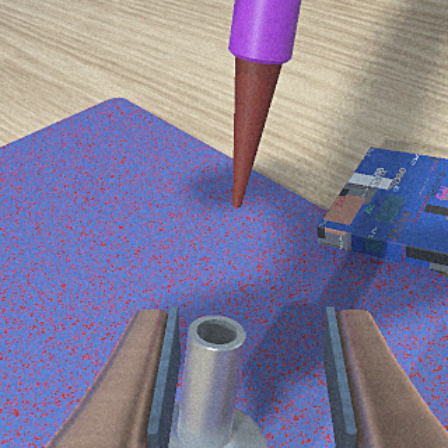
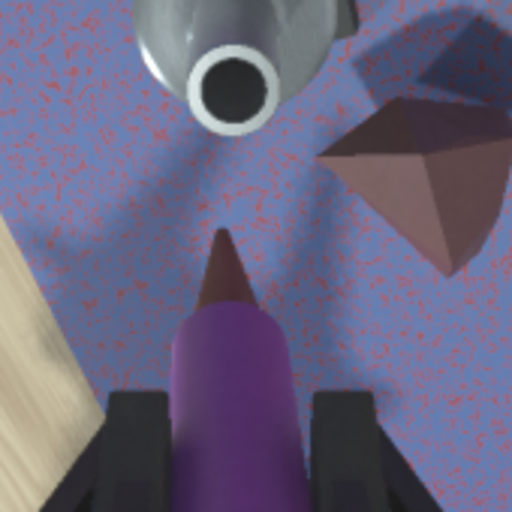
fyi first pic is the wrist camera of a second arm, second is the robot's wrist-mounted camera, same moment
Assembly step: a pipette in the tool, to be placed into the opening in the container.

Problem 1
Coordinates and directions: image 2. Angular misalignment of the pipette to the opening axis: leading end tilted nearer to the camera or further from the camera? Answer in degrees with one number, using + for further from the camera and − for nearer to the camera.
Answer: 3
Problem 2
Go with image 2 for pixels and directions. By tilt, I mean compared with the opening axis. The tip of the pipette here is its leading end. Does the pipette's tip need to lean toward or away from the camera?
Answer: It needs to lean toward the camera.
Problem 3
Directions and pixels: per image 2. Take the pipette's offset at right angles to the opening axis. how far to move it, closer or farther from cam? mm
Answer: closer, 6.4 mm
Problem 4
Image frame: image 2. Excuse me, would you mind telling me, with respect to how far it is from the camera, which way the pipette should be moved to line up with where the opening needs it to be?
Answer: Nearer the camera
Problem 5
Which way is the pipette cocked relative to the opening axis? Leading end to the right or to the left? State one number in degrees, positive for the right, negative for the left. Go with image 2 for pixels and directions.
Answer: -2
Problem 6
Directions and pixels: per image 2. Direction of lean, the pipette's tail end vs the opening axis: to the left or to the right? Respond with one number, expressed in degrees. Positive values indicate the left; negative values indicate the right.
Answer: -2
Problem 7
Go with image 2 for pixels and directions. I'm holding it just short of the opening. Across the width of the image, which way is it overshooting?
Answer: To the left.
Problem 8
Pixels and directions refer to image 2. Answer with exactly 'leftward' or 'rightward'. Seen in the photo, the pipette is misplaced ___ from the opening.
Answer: leftward
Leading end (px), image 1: [236, 205]
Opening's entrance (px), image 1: [217, 331]
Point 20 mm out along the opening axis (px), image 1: [224, 274]
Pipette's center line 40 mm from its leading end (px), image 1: [260, 50]
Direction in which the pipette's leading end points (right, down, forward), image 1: [-0.15, 0.90, 0.41]
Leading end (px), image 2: [222, 233]
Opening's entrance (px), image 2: [233, 91]
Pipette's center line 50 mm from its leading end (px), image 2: [232, 395]
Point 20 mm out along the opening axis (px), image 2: [233, 133]
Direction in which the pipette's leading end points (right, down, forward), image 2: [-0.04, -0.55, 0.83]
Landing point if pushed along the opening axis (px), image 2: [225, 125]
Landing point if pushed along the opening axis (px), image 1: [218, 345]
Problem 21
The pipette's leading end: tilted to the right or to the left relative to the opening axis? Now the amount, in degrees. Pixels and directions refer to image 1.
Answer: Left, 1°
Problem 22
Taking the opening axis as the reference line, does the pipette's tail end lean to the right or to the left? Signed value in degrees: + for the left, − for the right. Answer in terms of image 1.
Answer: -1
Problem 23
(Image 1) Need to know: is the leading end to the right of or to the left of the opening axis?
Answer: Right
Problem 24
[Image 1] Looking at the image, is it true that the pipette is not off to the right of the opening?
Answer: No
